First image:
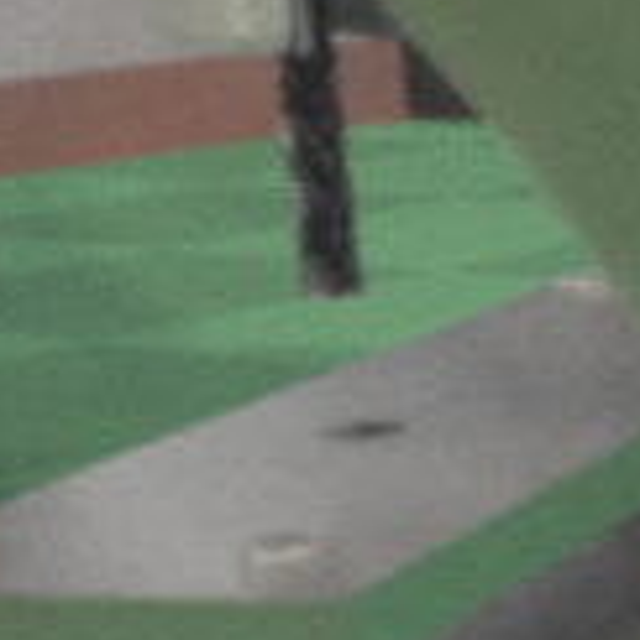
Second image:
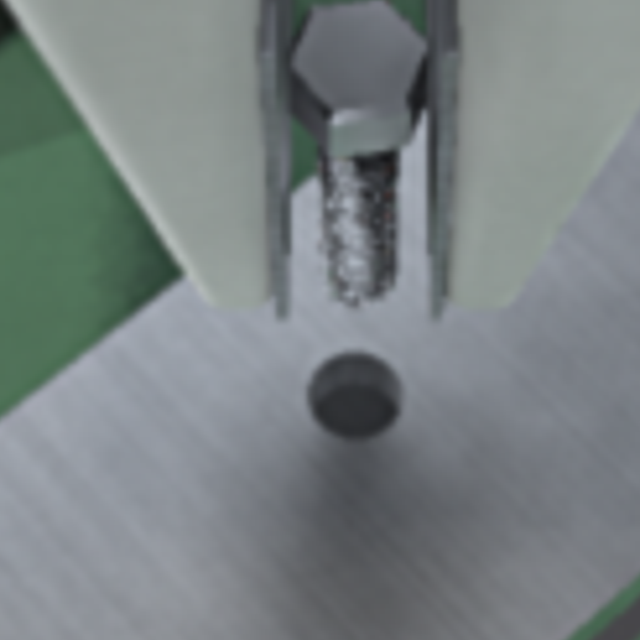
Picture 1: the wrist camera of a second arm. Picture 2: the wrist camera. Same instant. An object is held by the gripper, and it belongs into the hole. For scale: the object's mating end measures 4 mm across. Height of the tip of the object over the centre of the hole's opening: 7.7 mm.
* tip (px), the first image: (333, 296)
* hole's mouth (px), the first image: (365, 430)
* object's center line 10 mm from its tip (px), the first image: (314, 129)
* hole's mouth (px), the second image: (355, 395)
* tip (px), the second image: (359, 276)
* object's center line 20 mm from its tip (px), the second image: (359, 77)
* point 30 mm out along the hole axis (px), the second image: (354, 113)
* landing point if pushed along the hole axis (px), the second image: (359, 340)
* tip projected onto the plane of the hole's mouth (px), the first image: (348, 421)
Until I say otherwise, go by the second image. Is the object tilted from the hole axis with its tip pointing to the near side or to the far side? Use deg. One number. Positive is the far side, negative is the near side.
0
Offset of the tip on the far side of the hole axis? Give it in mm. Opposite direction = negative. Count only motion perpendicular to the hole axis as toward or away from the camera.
3
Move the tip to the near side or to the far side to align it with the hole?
near side
